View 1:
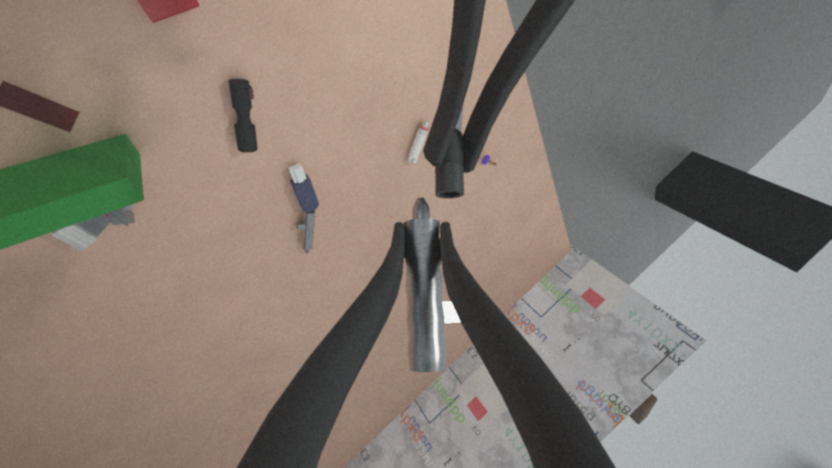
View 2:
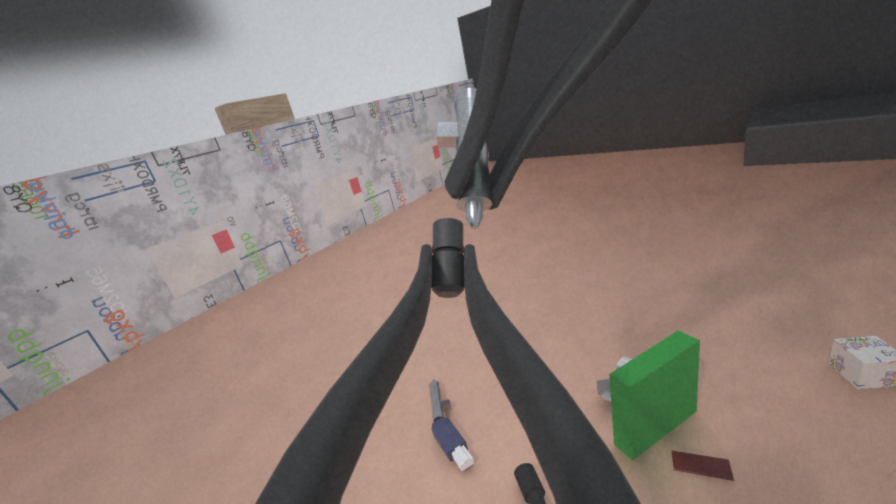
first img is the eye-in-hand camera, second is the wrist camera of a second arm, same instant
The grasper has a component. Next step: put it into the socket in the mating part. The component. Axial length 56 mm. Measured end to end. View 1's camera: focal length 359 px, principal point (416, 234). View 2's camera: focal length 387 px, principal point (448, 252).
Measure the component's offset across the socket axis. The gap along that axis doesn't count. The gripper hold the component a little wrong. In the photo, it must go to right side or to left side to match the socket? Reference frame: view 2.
Left side
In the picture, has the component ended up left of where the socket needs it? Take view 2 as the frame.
No
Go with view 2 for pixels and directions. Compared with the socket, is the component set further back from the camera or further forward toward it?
Further back
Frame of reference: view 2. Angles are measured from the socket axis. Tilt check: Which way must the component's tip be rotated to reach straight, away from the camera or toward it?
The tip must be rotated 2° toward the camera.
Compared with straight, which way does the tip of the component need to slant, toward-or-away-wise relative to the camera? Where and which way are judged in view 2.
Toward the camera
